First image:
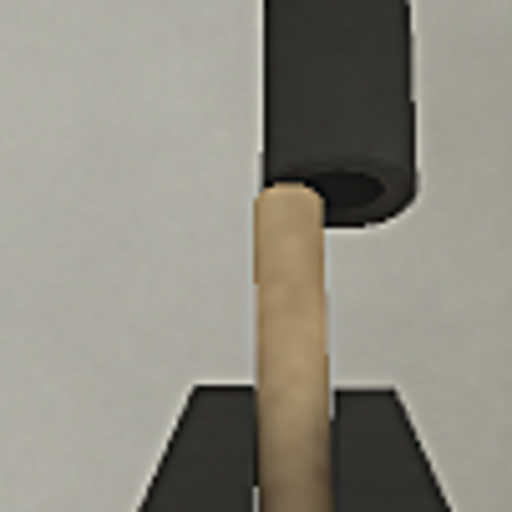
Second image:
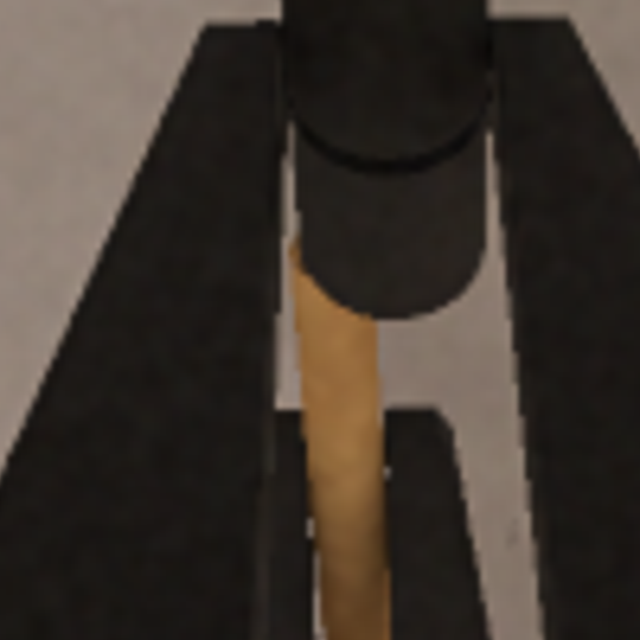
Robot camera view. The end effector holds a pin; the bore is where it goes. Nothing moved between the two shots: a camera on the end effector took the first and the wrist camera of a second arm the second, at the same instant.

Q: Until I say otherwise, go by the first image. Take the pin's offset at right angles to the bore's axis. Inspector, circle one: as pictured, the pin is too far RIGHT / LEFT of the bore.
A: Left

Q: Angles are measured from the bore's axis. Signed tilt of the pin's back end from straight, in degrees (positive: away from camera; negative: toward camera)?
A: -12°
